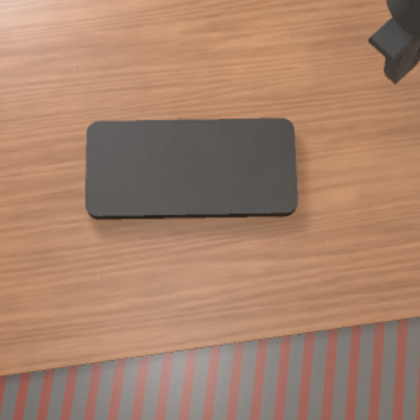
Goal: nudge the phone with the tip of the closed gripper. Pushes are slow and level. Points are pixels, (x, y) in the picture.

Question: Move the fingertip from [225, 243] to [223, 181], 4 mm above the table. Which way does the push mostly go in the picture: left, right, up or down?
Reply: up

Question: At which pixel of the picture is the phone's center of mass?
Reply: [191, 168]

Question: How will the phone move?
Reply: It slides, and turns counterclockwise by about 20° (seen from above).
